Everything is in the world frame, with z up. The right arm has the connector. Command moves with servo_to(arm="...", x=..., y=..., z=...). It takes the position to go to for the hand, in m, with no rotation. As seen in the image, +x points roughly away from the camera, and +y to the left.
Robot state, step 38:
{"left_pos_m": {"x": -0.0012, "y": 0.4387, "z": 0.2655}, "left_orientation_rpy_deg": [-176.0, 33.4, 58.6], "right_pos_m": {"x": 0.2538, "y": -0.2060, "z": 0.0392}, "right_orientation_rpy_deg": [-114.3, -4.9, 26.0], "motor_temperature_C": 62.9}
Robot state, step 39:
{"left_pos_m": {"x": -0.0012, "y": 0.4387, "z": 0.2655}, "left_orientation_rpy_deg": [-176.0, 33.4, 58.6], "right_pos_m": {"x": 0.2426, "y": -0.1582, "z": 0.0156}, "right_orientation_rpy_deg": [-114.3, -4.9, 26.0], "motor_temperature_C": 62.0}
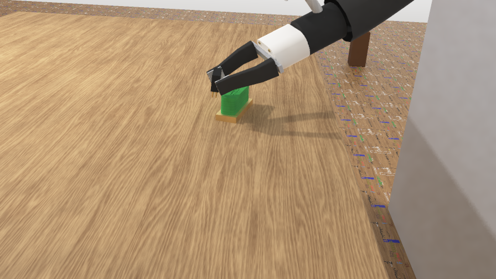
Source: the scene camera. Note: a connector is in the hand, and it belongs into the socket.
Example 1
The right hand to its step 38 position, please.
servo_to(arm="right", x=0.2538, y=-0.2060, z=0.0392)
